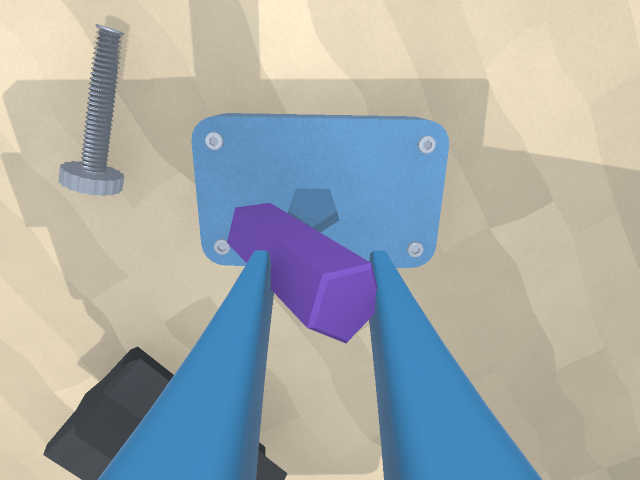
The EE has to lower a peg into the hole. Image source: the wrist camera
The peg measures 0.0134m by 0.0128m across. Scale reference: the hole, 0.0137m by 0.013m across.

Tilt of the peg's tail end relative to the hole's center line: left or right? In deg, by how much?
27° right
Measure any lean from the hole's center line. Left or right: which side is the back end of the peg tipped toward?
Right
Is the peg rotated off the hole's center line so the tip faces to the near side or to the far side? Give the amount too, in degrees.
9° to the far side
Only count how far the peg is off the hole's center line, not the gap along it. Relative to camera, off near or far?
Far
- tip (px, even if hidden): (253, 228)
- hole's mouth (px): (312, 211)
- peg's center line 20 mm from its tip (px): (288, 256)
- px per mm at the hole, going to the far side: 3.8
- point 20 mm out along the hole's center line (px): (311, 239)
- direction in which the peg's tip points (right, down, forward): [-0.48, -0.30, 0.82]
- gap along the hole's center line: 7.5 mm
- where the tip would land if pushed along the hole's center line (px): (257, 218)
